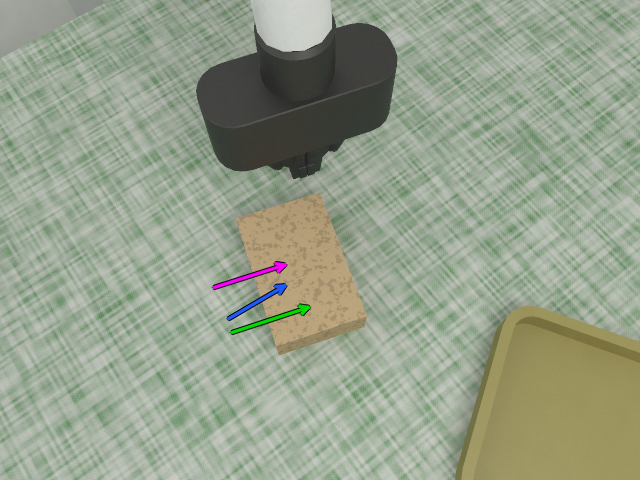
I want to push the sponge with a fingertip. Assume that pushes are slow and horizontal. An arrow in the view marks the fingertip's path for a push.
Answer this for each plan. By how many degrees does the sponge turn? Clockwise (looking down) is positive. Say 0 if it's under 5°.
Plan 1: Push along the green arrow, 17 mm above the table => -31
